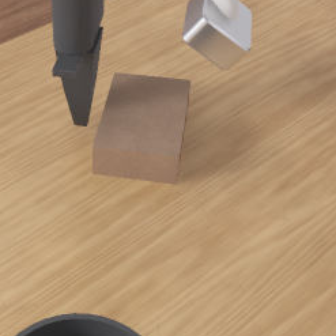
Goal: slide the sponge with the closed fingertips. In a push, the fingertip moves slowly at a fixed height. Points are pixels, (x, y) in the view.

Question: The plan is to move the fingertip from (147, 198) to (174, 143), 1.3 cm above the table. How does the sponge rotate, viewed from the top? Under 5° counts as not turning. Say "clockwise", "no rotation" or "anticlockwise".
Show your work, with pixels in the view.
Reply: In the view, it goes mostly up.
The center of mass is at (143, 125).
The push's line passes right of the center of mass.
Pushing up, right of the center of mass, turns it counterclockwise.
Answer: anticlockwise
